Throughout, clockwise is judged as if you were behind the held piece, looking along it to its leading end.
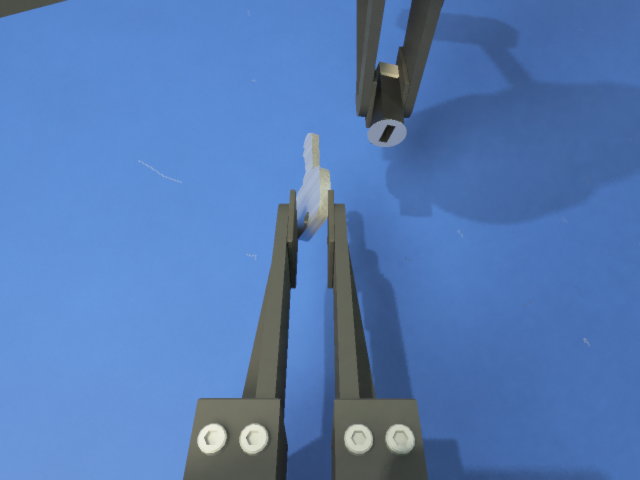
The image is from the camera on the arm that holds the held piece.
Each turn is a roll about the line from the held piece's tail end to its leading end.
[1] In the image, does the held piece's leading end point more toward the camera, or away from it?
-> away
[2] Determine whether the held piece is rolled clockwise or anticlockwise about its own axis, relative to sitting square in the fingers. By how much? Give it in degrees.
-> 25.4 degrees clockwise
